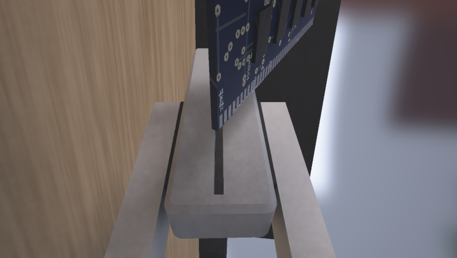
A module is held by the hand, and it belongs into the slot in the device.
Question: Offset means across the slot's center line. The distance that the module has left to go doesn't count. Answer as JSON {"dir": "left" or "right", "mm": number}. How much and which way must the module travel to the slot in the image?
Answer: {"dir": "left", "mm": 20.6}

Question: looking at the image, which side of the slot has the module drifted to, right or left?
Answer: right

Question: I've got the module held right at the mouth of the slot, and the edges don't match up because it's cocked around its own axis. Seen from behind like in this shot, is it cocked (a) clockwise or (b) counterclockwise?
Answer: a

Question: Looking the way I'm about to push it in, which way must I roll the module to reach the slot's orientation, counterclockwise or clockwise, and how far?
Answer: Counterclockwise, 31°.

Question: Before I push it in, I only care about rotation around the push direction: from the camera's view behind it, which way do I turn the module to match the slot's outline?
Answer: Counterclockwise
